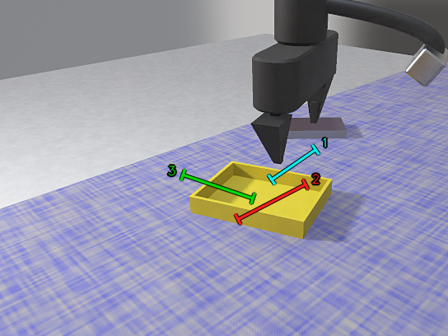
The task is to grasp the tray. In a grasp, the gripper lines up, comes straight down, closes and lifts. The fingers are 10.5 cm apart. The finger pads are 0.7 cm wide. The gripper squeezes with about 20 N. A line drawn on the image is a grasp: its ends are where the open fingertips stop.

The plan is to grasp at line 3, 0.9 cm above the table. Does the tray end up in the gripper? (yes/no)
yes
